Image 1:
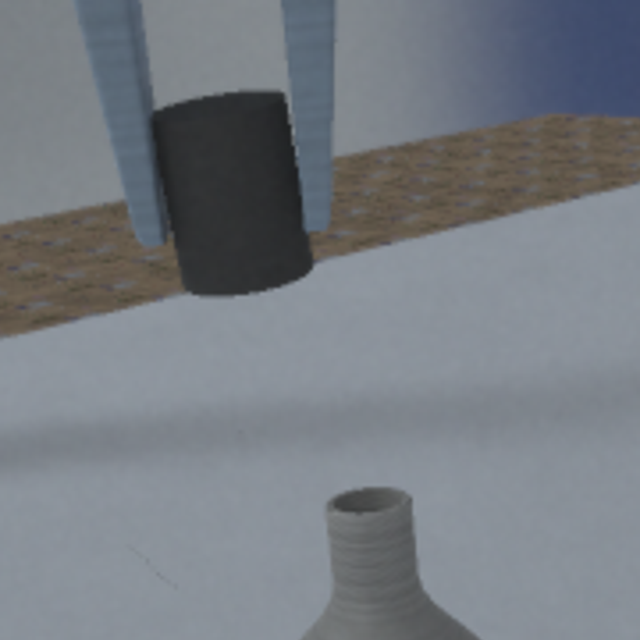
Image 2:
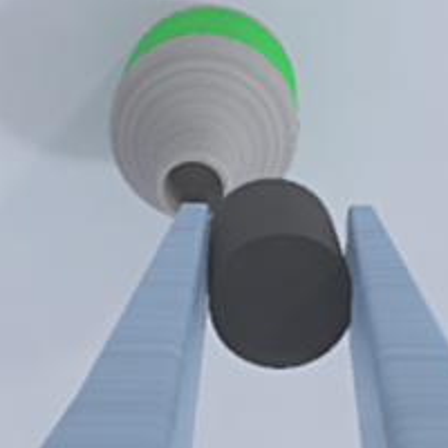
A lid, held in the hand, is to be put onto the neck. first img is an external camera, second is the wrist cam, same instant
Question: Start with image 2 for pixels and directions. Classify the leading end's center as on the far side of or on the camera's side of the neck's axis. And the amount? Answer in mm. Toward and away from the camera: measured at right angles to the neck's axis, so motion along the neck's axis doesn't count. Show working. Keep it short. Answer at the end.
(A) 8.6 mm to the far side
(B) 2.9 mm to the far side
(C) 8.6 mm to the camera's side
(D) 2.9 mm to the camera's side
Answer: Image 2: leading end at (270, 238), neck at (193, 190)
Image 1: leading end at (248, 277), neck at (368, 500)
Let g be the gap along the axis, d the offset away from image 2's camera, and s the offset to the right in image 2
s ≈ 14.4 mm
In image 2 it looks 5.5 mm out along the axis: 0.36 g + 0.93 d - 0.08 s = 5.5
In image 1 it looks 36.4 mm out along the axis: 0.95 g + 0.32 d + 0.03 s = 36.4
Solving: g = 40.8 mm, d = -8.6 mm
=> C

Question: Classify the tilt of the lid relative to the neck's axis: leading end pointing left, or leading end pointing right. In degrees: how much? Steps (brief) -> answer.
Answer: Leading end at (270, 238)
20 mm back along its center line: (278, 285)
If it were straight, that would be at (270, 292)
The difference has a component of 7.8 px right
At about 6.86 px/mm, that's 7.8 / 6.86 = 1.1 mm
Its rear end leans asin(1.1 / 20) = 3° that way, so its leading end points left
=> left, 3°

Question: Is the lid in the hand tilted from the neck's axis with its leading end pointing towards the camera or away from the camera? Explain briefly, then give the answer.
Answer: If it were straight, the lid would be seen about 23° from end-on
It's seen about 20° from end-on
Its rear end leans 23 - 20 = 3° towards the camera, so its leading end points away from the camera
=> away
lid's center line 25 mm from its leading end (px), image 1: (219, 115)
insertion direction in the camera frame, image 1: [0.08, 0.93, 0.36]
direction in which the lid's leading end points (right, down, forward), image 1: [0.14, 0.90, 0.42]
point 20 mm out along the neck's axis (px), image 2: (186, 230)
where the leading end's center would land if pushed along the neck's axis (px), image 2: (271, 155)
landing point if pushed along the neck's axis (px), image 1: (277, 524)
